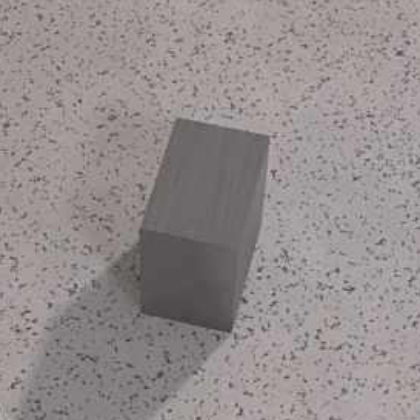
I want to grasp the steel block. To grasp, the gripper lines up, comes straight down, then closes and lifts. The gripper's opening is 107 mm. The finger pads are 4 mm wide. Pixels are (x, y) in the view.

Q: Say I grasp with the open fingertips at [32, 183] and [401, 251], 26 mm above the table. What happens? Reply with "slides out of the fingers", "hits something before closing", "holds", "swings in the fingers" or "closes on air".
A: holds
